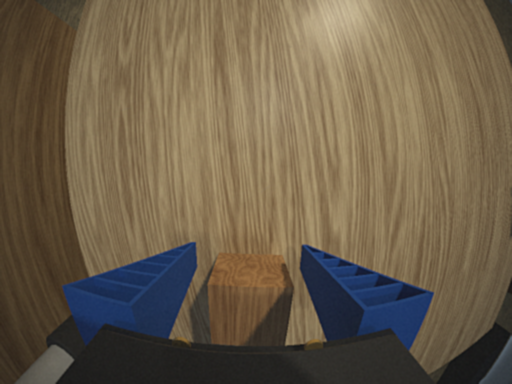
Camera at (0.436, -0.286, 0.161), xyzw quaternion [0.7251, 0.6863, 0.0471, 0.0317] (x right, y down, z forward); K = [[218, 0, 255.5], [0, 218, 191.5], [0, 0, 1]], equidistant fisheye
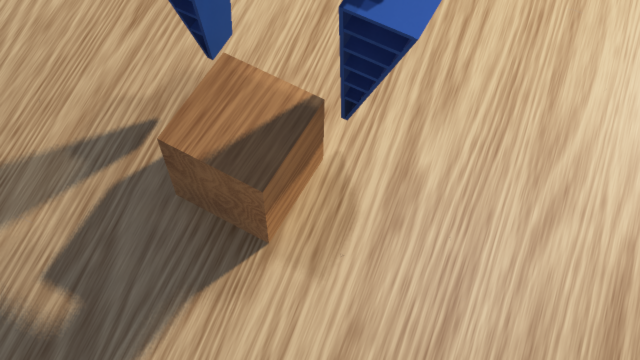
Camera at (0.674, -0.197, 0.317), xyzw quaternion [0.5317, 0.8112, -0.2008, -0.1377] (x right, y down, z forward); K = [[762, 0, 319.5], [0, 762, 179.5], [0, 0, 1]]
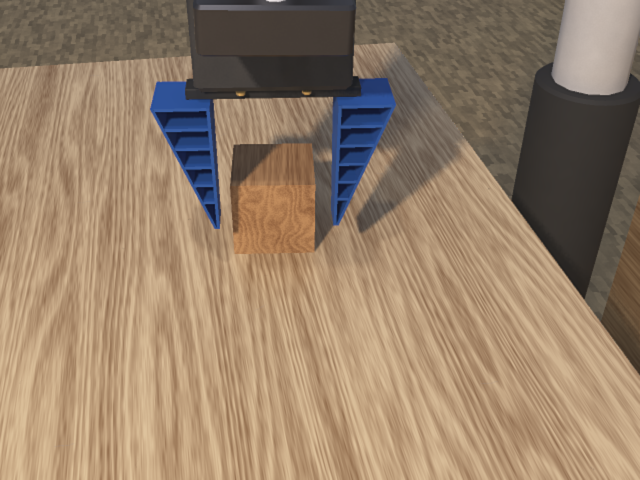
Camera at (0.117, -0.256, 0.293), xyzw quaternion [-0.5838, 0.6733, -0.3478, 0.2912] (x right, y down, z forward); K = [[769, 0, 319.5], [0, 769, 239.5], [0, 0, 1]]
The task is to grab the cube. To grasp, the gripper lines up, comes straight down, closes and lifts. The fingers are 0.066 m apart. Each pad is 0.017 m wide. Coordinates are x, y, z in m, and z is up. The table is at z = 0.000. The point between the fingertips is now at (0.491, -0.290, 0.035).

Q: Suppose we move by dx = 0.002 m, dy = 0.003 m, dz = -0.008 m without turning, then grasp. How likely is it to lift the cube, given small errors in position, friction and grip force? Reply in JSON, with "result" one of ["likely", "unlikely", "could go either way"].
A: {"result": "could go either way"}

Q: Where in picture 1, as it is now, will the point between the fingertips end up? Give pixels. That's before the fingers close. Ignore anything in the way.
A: (252, 255)

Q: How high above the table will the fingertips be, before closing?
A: 0.026 m
